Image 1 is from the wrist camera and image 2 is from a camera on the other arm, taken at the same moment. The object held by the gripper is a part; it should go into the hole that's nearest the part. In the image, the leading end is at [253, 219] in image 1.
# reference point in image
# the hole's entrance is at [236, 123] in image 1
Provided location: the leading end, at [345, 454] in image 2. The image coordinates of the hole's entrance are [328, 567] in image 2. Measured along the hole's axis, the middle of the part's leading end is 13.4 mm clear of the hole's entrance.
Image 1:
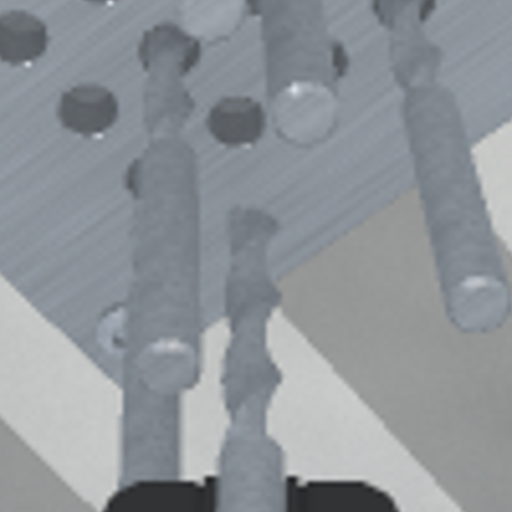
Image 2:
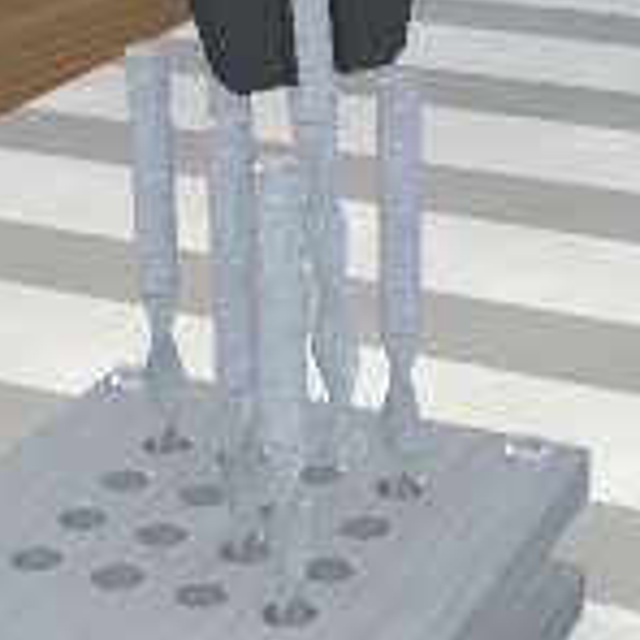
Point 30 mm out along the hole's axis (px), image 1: [248, 316]
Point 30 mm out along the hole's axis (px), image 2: [324, 296]
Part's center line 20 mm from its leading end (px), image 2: [327, 263]
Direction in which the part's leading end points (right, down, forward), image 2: [0.09, 0.92, 0.37]
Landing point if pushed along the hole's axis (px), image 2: [346, 573]
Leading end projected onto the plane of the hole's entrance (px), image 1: [248, 140]
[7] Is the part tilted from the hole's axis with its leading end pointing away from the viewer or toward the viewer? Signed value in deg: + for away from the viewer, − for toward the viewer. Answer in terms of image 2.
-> -2.8
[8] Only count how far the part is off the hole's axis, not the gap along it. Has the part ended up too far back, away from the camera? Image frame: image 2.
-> No
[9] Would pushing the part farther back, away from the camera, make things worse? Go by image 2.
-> No
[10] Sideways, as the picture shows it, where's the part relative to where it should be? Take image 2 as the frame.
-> Too far right
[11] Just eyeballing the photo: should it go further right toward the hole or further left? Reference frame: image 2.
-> It should go further left.
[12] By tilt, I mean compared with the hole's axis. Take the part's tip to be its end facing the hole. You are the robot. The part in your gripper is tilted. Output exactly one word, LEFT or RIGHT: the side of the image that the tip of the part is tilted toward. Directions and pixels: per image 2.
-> RIGHT
